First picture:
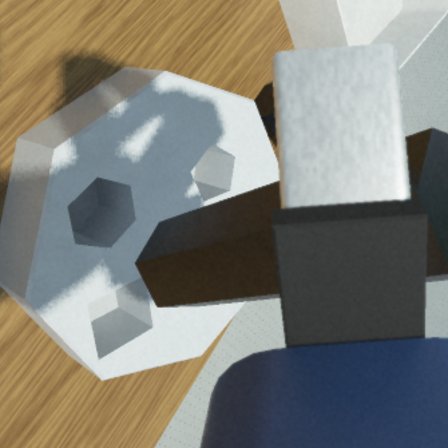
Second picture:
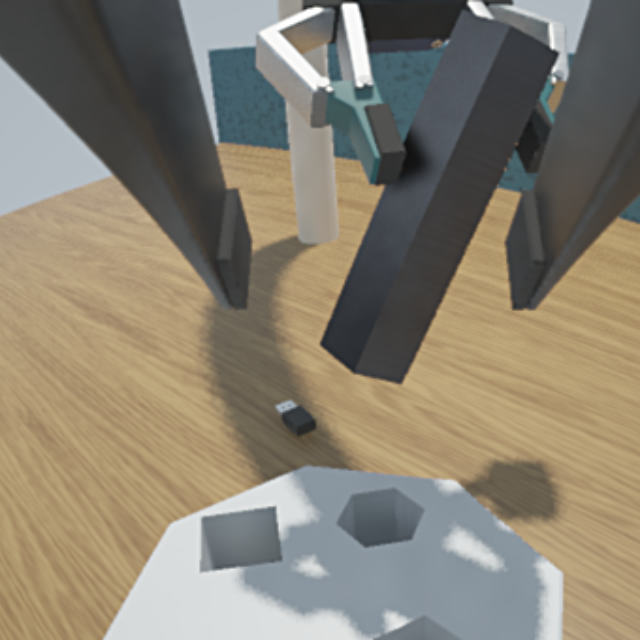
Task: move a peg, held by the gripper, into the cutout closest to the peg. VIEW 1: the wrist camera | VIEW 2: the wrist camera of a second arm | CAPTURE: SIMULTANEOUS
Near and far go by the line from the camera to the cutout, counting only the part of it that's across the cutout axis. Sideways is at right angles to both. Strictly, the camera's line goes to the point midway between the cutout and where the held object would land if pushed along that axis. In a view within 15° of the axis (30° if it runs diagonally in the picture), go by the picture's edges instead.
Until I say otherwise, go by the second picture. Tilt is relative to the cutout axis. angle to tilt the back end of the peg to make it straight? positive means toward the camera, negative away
+5°
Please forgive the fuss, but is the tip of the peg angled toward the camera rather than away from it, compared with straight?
Yes
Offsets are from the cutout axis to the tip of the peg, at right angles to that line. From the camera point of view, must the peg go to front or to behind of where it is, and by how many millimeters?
To front, 11 mm
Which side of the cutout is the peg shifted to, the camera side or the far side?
The far side, 11 mm.
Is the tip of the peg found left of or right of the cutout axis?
left
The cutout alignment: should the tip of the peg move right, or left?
right
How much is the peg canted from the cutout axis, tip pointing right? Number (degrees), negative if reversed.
-25
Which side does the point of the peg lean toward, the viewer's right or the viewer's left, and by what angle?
The viewer's left, 25°
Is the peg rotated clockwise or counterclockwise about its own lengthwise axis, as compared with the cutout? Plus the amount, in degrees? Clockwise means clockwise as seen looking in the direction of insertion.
counterclockwise, 4°
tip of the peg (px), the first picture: [180, 264]
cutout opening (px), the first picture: [103, 213]
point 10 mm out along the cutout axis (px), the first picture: [114, 218]
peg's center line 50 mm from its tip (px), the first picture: [251, 249]
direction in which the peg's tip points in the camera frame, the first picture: [-0.70, 0.23, 0.67]
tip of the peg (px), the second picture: [366, 356]
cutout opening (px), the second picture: [380, 516]
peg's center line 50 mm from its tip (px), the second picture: [416, 244]
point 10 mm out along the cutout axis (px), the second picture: [379, 500]
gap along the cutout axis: 78 mm
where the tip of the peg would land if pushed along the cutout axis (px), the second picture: [374, 500]
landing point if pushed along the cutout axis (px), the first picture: [84, 222]
